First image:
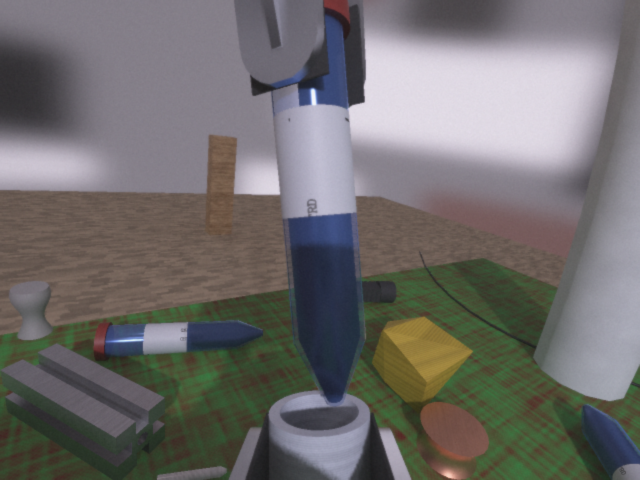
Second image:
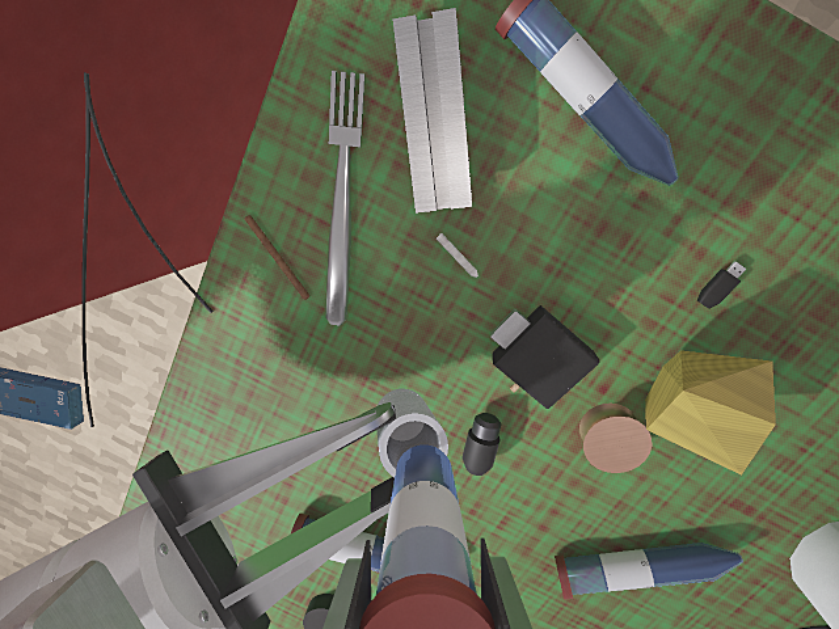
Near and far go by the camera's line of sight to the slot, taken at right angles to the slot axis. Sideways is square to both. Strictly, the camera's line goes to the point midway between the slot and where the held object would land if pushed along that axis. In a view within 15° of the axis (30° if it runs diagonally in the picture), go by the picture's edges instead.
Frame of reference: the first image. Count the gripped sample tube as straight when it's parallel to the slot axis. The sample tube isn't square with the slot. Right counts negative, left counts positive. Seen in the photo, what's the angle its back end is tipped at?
4°
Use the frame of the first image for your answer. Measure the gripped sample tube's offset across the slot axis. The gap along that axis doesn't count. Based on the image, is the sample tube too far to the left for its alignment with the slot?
No
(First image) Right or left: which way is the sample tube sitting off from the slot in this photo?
right
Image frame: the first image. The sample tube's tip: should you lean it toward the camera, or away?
toward
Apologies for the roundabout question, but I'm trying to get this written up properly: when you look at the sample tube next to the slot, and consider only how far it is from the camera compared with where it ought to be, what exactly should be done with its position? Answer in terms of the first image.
Move it closer to the camera
